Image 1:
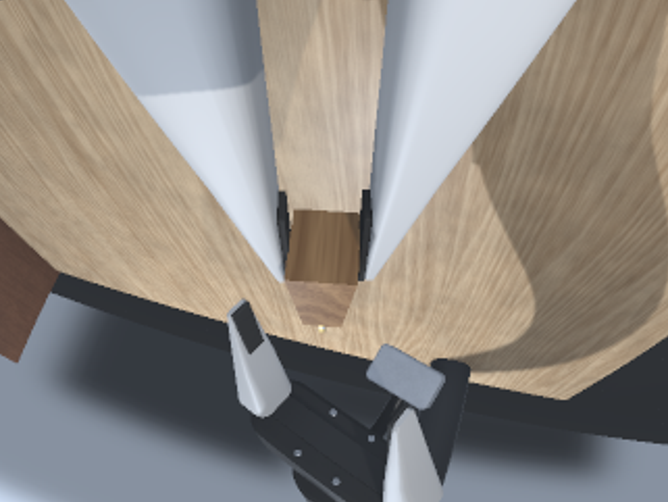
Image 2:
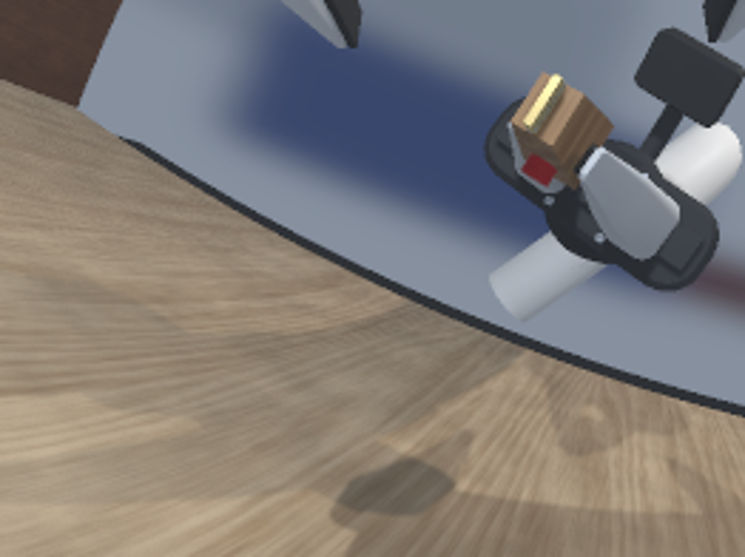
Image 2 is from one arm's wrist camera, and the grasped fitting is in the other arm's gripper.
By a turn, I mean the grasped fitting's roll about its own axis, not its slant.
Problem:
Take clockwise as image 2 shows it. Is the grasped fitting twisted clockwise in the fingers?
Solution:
No
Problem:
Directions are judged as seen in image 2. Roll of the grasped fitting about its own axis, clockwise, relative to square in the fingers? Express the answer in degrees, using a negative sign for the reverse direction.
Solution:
-5
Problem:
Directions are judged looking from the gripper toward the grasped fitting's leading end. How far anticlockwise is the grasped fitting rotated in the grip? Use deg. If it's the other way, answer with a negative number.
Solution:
-5
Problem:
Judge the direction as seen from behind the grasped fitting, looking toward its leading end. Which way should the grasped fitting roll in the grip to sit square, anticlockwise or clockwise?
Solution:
Anticlockwise
